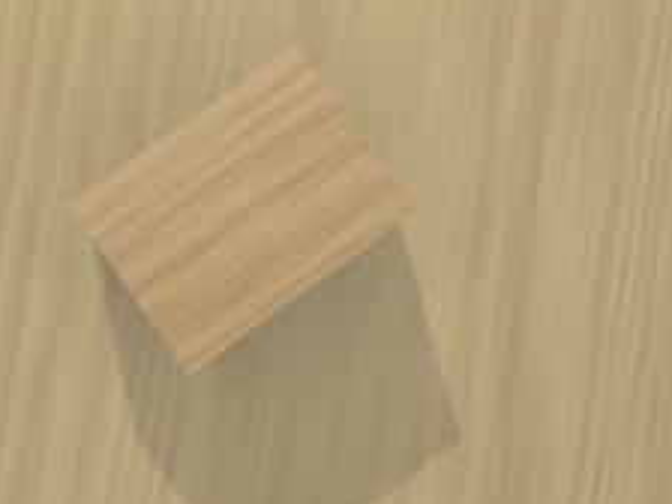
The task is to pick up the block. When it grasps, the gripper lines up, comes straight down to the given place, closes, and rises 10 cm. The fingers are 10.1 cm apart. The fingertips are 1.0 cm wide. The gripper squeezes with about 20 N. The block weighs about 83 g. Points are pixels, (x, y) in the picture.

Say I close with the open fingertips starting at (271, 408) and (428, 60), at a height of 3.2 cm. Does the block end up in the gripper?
No.
